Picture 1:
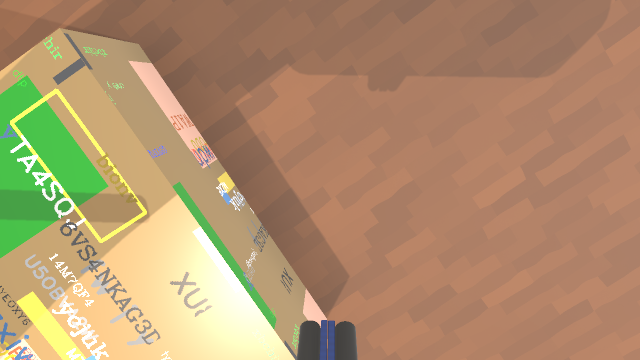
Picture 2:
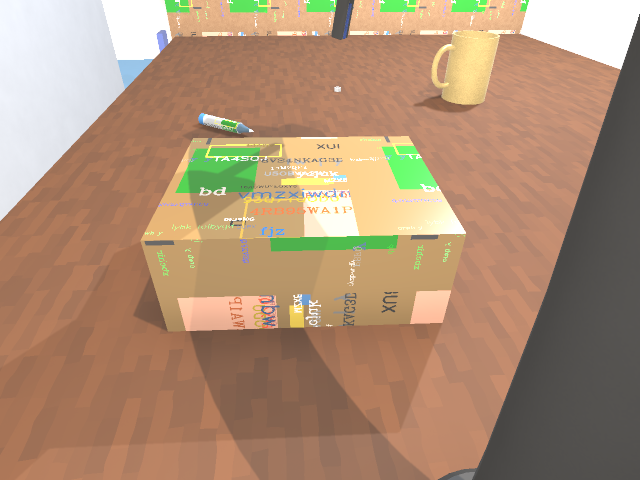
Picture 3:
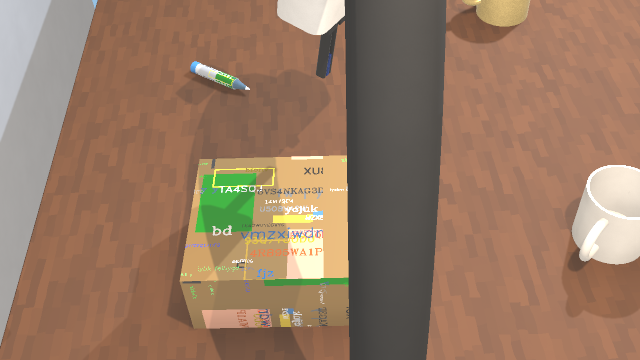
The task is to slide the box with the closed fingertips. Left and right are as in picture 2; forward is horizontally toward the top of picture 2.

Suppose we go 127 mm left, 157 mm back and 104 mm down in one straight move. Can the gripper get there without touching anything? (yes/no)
no
